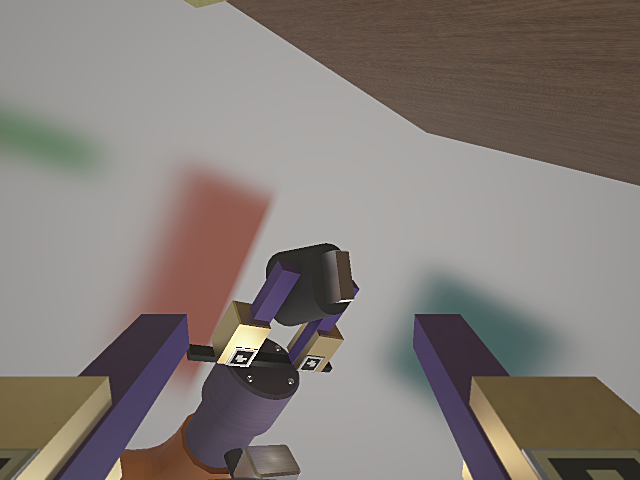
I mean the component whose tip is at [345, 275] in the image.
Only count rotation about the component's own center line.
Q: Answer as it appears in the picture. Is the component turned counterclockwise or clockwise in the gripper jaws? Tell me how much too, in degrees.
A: counterclockwise, 12.7 degrees
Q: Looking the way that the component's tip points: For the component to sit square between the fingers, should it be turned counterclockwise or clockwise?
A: counterclockwise
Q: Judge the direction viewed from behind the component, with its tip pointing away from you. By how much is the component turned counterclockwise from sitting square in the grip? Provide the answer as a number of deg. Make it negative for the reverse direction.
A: -12.7
